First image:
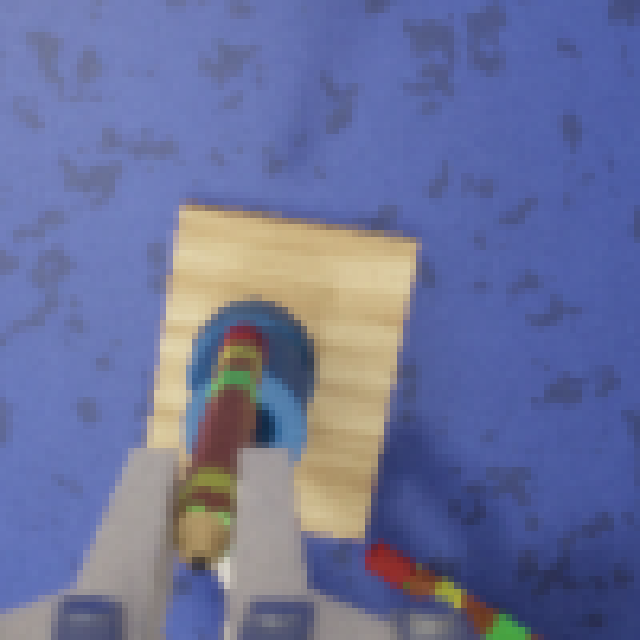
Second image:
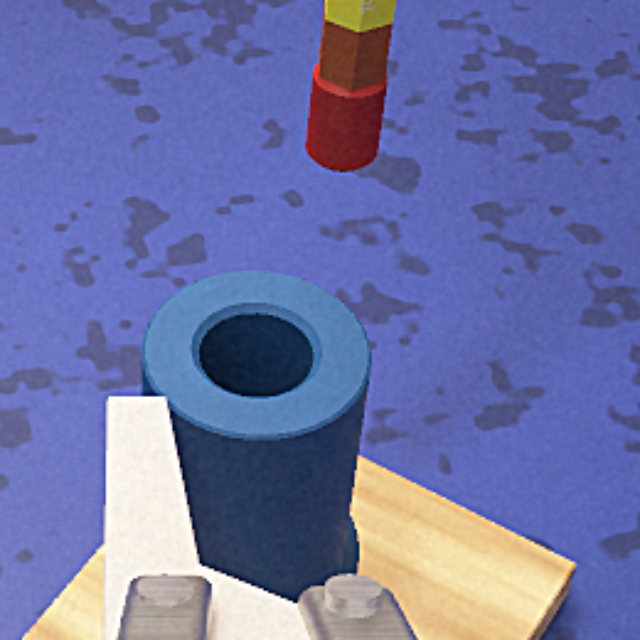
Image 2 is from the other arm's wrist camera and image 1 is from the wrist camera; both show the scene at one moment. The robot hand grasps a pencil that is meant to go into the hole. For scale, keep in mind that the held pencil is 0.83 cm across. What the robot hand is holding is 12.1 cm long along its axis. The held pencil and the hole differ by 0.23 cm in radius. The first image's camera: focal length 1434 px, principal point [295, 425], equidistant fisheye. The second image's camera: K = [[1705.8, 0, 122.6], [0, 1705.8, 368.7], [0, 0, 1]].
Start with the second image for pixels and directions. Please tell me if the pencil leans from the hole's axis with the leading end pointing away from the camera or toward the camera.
Toward

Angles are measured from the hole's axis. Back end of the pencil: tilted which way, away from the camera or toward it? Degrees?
Away from the camera, 3°

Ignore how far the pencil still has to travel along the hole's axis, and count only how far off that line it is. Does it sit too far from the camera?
Yes.

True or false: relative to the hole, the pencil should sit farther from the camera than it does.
False

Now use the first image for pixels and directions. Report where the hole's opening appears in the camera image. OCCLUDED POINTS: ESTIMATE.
[244, 431]

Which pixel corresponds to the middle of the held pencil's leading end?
[244, 343]

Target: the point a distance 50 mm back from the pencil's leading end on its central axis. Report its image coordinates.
[230, 409]

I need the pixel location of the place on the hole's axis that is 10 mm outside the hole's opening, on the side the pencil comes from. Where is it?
[242, 447]

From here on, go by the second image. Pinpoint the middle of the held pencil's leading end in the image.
[340, 154]

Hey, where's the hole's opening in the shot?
[256, 349]

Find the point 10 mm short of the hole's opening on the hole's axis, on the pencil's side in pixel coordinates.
[260, 287]

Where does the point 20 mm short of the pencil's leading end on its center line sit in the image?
[359, 6]

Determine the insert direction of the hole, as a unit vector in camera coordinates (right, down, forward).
[0.01, 0.67, 0.74]

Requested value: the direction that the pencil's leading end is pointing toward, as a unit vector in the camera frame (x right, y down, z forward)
[-0.01, 0.71, 0.71]

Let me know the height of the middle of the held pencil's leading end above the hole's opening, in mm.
11.9 mm

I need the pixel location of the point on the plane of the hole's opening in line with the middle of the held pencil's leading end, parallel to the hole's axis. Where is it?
[332, 230]

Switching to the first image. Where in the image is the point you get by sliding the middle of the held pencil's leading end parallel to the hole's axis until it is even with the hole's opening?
[247, 328]
